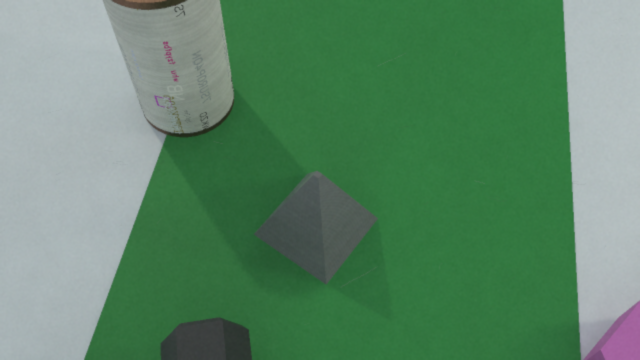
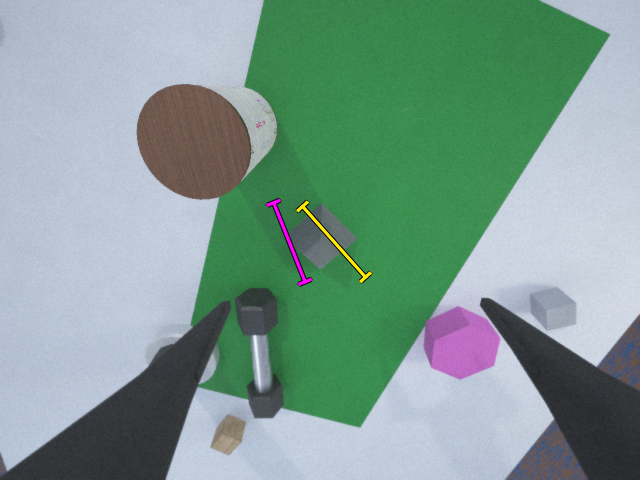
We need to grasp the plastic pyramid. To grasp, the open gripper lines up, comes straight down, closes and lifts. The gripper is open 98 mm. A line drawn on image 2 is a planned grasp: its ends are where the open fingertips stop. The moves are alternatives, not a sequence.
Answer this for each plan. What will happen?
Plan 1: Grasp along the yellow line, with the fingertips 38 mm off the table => The fingers miss it, and close on air.
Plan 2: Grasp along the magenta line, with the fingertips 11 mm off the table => It slips out as the fingers close.
